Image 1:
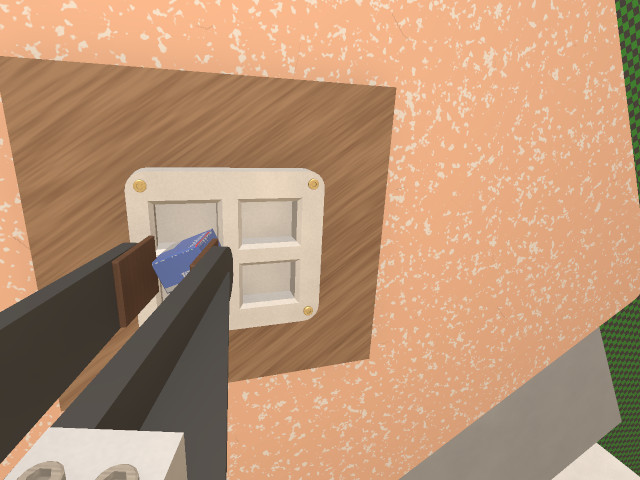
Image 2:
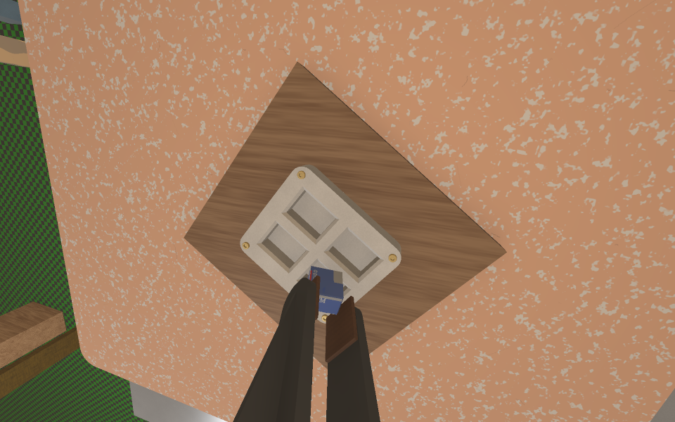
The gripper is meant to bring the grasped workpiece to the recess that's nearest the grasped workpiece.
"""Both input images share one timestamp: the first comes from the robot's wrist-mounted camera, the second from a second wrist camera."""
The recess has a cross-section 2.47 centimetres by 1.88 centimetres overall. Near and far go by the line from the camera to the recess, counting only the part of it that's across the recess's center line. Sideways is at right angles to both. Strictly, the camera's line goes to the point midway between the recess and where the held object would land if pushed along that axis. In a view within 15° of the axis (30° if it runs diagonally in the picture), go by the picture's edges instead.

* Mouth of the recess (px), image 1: [187, 227]
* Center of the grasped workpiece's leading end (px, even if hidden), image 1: [199, 250]
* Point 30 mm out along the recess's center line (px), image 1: [188, 251]
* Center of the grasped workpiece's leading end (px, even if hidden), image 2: [324, 276]
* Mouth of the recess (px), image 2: [323, 284]
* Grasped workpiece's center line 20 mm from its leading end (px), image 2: [323, 302]
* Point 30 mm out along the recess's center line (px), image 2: [306, 314]
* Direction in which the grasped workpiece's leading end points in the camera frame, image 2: [-0.01, -0.46, 0.89]
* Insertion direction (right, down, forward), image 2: [0.24, -0.26, 0.93]
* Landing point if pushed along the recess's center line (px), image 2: [326, 272]
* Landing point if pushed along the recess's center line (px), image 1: [198, 246]
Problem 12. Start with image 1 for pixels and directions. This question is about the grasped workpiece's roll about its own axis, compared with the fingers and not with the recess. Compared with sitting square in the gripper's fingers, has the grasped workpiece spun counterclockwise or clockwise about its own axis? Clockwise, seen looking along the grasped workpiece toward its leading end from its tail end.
Counterclockwise
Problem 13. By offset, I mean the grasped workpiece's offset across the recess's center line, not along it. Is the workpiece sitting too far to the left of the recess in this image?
No
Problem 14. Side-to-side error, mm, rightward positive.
3.7 mm
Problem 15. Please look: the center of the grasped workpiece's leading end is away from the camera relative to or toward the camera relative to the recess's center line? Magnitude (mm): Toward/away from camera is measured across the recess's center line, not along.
Away, 8.5 mm
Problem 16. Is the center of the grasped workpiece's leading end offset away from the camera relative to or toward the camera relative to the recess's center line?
Away
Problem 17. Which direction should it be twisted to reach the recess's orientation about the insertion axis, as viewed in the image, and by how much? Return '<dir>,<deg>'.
clockwise,24
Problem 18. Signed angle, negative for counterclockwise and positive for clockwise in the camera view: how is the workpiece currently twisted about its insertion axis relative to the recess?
-24°
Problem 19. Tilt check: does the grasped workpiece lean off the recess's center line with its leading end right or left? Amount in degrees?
Right, 19°
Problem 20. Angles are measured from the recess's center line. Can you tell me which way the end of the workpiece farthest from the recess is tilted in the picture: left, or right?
Left
